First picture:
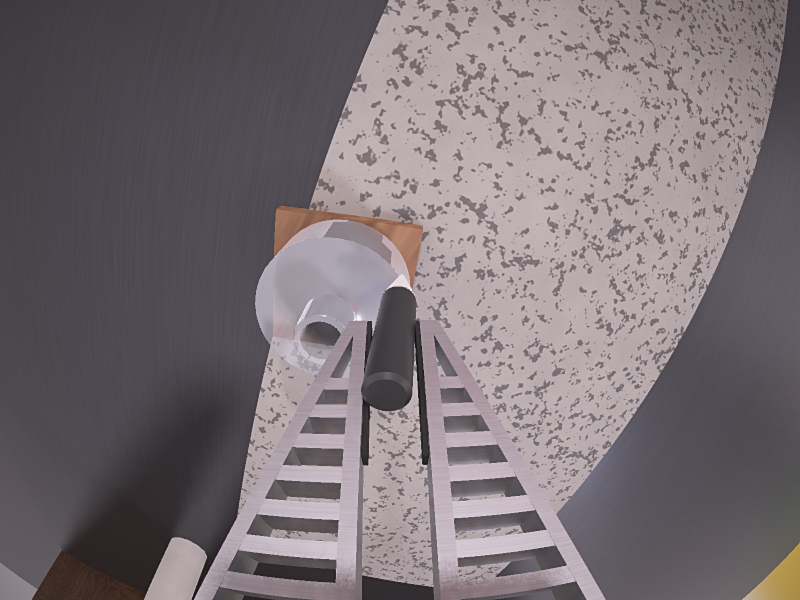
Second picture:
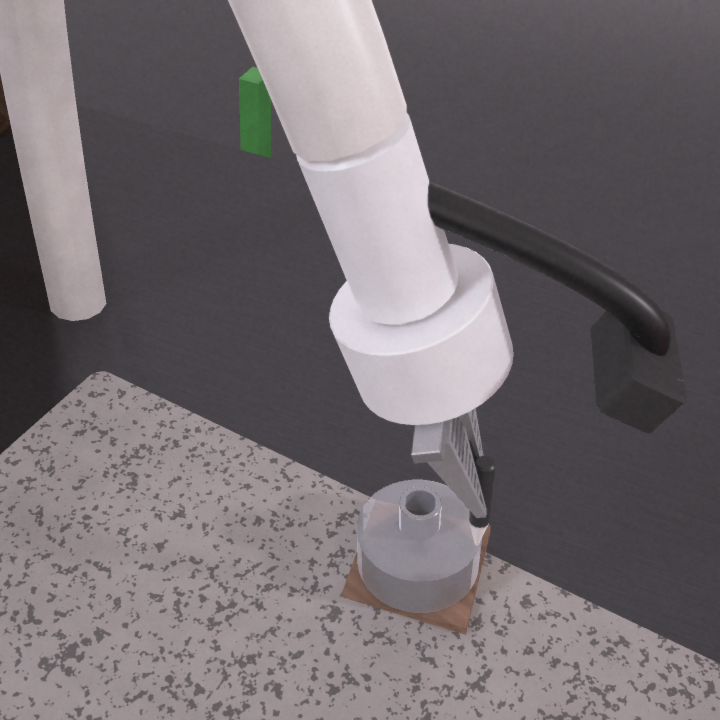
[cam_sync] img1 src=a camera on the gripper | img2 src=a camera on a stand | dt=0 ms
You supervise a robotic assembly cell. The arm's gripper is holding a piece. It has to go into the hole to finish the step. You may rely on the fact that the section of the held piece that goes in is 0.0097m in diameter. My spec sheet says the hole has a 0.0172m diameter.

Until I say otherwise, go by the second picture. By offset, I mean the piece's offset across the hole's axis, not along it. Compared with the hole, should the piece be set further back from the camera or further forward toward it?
Further back
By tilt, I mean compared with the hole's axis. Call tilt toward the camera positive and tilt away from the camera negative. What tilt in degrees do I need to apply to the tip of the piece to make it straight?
-3°
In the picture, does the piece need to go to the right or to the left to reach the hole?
It needs to go to the left.
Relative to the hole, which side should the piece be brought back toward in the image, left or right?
Left
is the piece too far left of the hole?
no
